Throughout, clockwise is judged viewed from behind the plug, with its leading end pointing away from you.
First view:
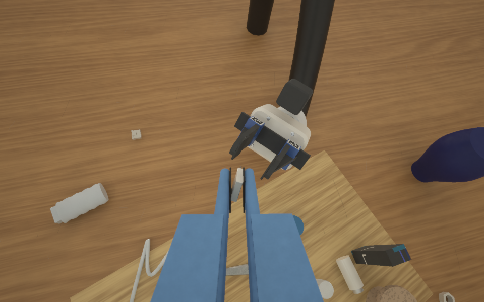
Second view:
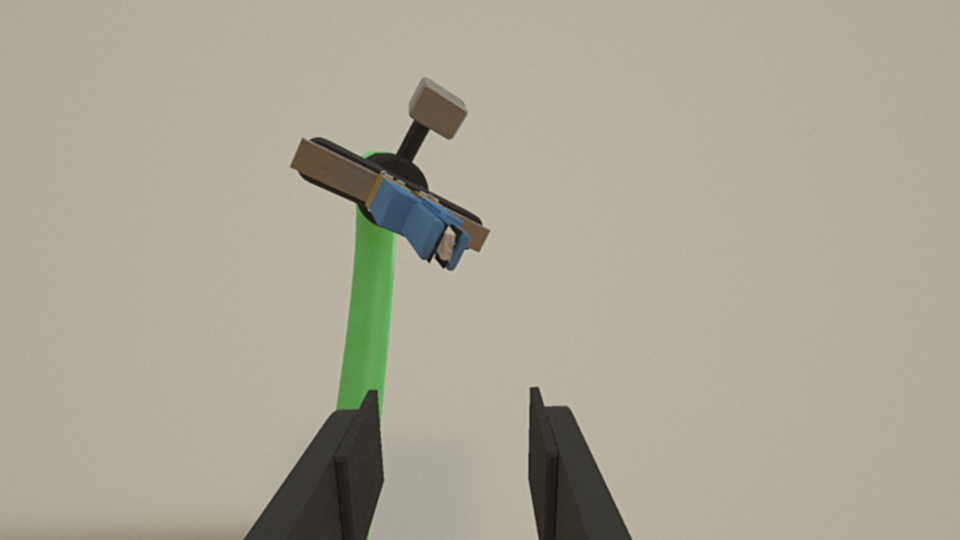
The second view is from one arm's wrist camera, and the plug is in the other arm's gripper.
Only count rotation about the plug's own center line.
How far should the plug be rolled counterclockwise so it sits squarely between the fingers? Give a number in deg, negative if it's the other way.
17
